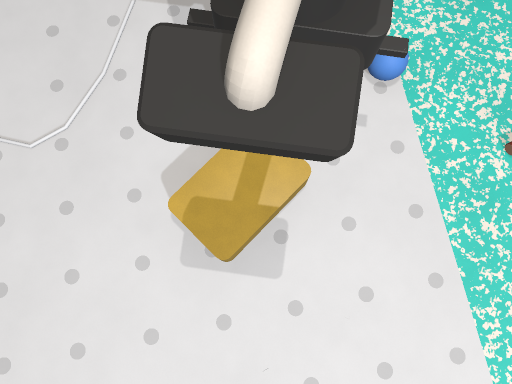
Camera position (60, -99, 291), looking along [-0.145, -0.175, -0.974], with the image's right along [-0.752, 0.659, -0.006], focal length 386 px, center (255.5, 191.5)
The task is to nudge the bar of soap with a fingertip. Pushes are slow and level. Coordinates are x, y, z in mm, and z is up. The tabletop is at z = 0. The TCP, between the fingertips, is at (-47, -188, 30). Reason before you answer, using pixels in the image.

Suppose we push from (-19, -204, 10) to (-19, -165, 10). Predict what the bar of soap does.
Center of mass: (241, 191)
Path: (245, 111) to (279, 146)
Looking along the push, its line passes 46 mm left of the center of mass.
Pushing on the left turns it clockwise.
Answer: It slides, and turns clockwise by about 25° (seen from above).
